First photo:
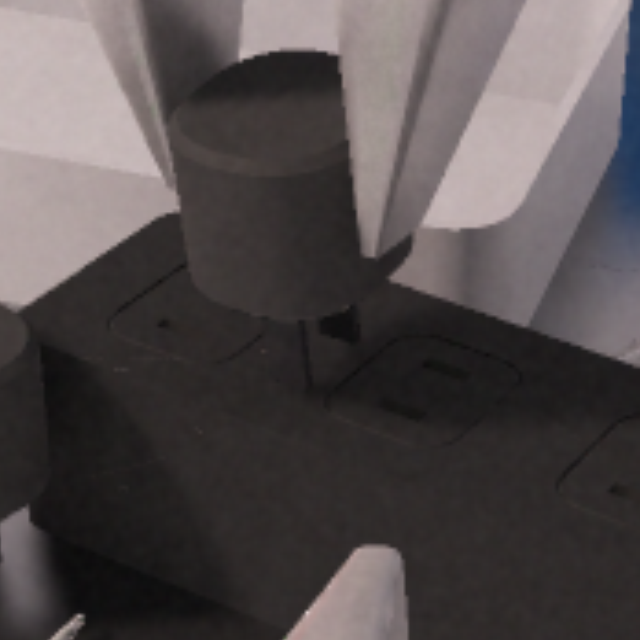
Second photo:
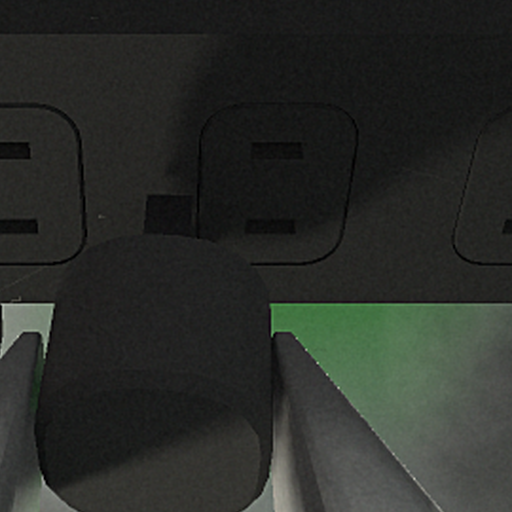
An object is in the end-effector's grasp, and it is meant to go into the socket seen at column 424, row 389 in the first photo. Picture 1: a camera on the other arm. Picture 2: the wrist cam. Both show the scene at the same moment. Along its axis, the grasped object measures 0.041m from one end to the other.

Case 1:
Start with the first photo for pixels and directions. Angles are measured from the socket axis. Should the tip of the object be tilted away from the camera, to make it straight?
No
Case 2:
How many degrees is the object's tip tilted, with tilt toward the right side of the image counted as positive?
6°
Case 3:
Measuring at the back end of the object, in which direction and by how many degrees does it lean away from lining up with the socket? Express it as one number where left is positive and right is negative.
+6°
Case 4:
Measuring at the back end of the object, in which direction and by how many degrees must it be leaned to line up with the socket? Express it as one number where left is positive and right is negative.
-6°
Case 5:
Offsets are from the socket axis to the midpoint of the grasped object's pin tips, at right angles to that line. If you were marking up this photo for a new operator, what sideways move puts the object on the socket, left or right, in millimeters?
Right, 15 mm
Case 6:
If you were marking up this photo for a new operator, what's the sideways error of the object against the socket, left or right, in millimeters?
Left, 15 mm
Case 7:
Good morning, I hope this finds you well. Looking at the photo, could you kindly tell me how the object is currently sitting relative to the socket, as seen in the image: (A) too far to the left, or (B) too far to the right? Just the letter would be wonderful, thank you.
A
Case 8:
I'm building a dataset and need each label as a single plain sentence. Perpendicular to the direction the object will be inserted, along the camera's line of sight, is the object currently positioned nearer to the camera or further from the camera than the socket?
It is positioned further from the camera.
